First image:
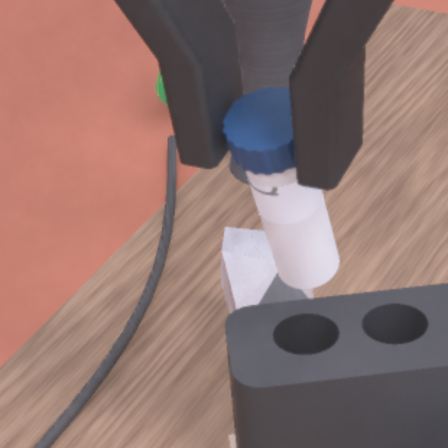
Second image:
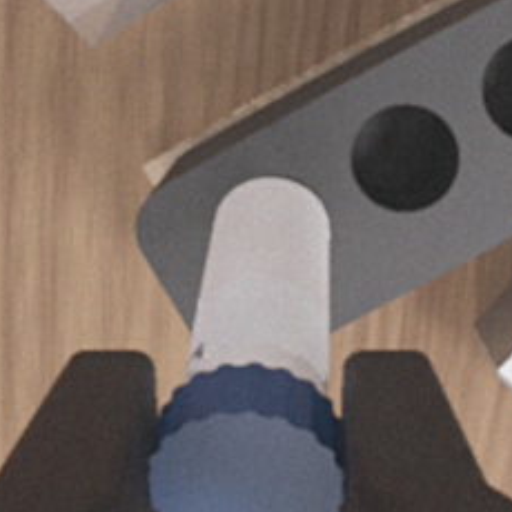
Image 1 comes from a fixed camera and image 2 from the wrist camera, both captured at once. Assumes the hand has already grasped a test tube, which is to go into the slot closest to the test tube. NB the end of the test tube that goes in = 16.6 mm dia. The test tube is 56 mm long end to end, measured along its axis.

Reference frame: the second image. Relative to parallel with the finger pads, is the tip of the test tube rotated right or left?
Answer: Right

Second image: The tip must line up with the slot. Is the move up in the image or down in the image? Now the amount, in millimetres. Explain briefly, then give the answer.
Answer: Tip at [272, 225], slot at [275, 230]
Gap along the axis ≈ 19.2 mm
Pushed straight in, it lands at [274, 202]
Its miss has a component of 27.8 px up in the image
Scale that way ≈ 5.96 px/mm
Offset = 27.8 / 5.96 = 4.7 mm
=> Down, 4.7 mm

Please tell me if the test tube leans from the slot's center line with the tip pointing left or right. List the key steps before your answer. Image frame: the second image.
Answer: Tip at [272, 225]
50 mm back along its center line: [249, 452]
If it were straight, that would be at [264, 325]
The difference has a component of 17.5 px left
At about 9.62 px/mm, that's 17.5 / 9.62 = 1.8 mm
Its tail end leans asin(1.8 / 50) = 2° that way, so its tip points right
=> Right

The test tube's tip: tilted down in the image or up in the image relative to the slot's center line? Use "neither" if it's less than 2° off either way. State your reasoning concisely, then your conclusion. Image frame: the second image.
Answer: Tip at [272, 225]
50 mm back along its center line: [249, 452]
If it were straight, that would be at [264, 325]
The difference has a component of 135.3 px down in the image
At about 9.01 px/mm, that's 135.3 / 9.01 = 15.0 mm
Its tail end leans asin(15.0 / 50) = 17° that way, so its tip points up in the image
=> Up
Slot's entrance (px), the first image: [306, 333]
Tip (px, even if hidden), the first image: [309, 266]
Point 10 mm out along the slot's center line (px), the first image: [304, 304]
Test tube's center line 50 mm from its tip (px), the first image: [271, 135]
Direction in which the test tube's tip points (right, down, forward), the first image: [0.19, 0.57, 0.80]
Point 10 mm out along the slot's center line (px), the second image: [274, 243]
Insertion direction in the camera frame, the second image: [0.00, -0.30, 0.95]
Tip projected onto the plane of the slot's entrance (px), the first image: [311, 323]

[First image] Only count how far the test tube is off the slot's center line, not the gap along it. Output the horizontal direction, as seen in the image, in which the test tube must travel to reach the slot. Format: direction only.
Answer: left
